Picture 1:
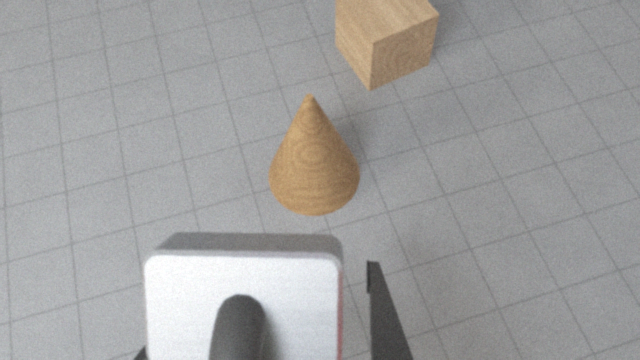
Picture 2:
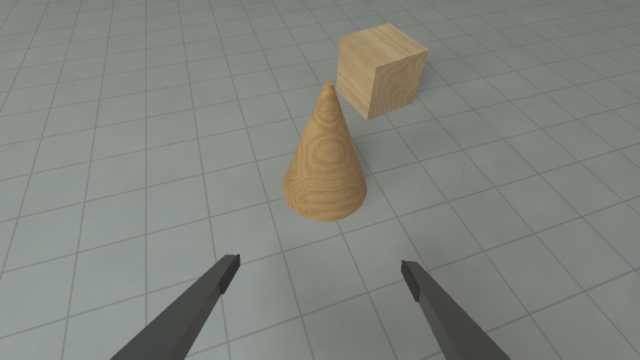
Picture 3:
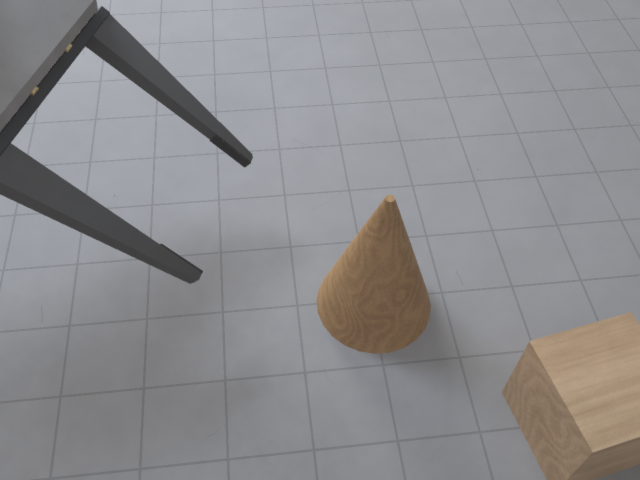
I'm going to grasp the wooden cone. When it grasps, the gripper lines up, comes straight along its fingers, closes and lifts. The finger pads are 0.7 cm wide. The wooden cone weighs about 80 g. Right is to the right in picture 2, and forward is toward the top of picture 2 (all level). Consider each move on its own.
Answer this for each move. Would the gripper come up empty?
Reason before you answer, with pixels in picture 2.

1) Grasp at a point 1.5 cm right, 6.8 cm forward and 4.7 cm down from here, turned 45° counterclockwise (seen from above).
Open fingertips: [298, 236] and [373, 175]
Their height above the table: 0.6 cm
Way in: clear.
The fingers overlap it by 1.1 cm from their tips.
They only catch its edge, so the first finger pushes it aside.
Answer: Yes

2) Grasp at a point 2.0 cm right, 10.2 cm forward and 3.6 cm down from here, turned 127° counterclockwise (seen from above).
Open fingertips: [315, 132] and [379, 194]
Their height above the table: 1.7 cm
Way in: clear.
The fingers overlap it by 1.1 cm from their tips.
They meet a corner or a slope.
That's too steep for friction to hold.
Answer: Yes

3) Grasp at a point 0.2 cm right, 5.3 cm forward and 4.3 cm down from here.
Open fingertips: [266, 215] and [379, 219]
Their height above the table: 1.0 cm
Way in: clear.
Between the pads: nothing. They close 0.5 cm short of it.
Answer: Yes

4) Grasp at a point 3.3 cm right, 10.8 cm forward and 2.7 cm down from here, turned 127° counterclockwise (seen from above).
Open fingertips: [330, 119] and [398, 181]
Their height above the table: 2.7 cm
Way in: clear.
Between the pads: nothing. They close 0.6 cm short of it.
Answer: Yes
